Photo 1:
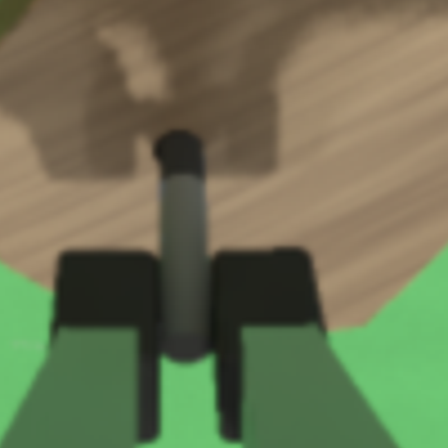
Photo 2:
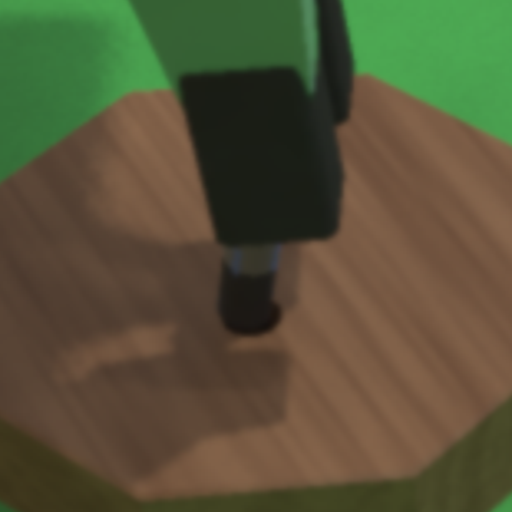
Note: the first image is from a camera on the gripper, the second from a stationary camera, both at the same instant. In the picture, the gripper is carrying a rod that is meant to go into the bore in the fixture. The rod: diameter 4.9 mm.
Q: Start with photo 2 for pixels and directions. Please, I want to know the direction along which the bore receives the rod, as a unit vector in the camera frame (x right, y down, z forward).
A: [0.00, 0.67, 0.74]
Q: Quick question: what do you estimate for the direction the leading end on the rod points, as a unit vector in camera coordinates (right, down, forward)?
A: [-0.18, 0.64, 0.75]
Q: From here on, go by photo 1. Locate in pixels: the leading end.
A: [181, 148]
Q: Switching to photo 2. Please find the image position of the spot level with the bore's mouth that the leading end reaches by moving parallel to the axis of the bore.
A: [244, 314]
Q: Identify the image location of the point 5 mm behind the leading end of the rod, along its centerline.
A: [249, 268]
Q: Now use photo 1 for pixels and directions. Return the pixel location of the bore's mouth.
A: [178, 150]
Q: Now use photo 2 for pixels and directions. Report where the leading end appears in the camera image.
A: [243, 309]
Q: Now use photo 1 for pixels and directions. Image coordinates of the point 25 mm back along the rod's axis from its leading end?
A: [185, 324]
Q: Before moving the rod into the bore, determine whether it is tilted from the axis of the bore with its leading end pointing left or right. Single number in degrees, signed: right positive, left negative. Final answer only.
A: +2
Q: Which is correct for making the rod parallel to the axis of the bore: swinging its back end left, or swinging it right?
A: Right
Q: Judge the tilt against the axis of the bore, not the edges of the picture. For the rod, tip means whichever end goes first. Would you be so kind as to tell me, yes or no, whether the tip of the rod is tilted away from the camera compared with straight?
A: No
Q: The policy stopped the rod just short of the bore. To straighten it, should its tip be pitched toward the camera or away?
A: Its tip should be pitched away from the camera.
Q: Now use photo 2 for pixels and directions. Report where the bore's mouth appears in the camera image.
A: [252, 316]
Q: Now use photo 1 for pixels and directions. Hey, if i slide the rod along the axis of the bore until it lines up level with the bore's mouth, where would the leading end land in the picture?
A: [181, 145]
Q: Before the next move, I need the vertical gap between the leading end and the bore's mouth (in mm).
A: 1 mm
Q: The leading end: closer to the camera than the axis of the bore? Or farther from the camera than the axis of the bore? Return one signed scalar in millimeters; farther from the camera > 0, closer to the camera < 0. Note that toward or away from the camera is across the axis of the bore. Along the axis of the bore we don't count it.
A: -1
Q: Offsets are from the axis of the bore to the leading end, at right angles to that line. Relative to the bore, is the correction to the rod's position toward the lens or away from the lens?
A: Away from the lens
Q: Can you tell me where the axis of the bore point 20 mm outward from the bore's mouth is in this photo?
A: [187, 261]
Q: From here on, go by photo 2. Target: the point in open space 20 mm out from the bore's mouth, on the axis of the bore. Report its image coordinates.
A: [231, 139]
